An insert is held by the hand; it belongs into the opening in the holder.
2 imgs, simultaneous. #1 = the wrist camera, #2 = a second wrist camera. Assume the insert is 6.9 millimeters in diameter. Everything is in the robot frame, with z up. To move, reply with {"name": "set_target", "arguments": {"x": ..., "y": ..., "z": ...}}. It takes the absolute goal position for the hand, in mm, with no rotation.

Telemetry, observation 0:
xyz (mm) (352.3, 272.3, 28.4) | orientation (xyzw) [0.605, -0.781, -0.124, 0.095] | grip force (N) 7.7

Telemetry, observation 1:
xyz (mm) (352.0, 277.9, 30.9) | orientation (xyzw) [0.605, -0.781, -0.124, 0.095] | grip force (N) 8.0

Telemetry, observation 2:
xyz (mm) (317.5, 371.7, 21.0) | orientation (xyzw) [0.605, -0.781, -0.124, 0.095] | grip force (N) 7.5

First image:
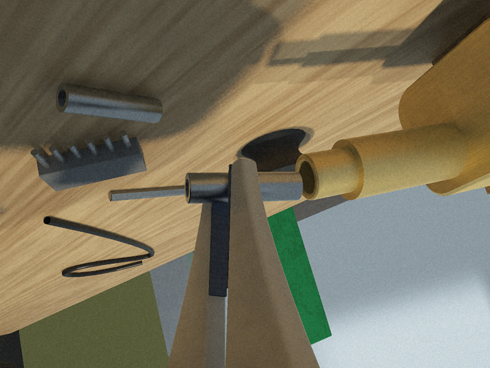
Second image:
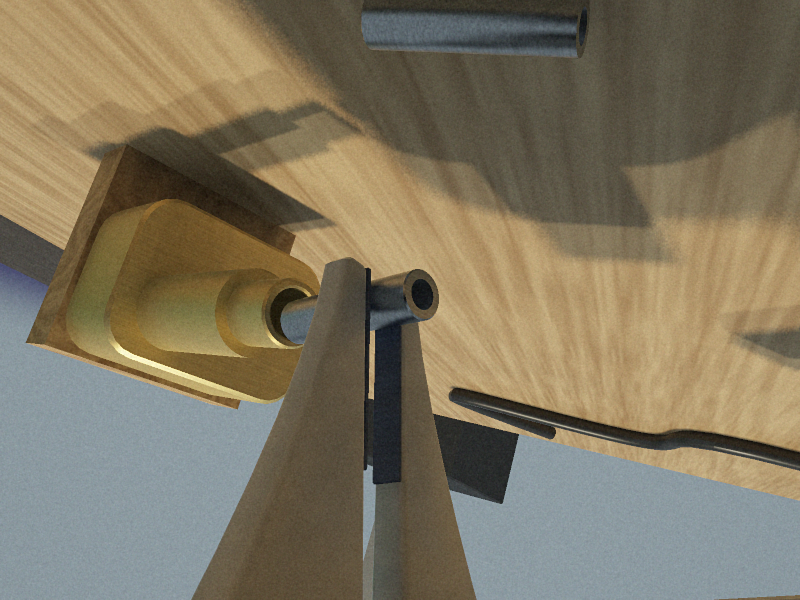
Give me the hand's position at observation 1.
(352.0, 277.9, 30.9)
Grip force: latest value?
7.5 N
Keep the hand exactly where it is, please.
{"name": "set_target", "arguments": {"x": 317.5, "y": 371.7, "z": 21.0}}
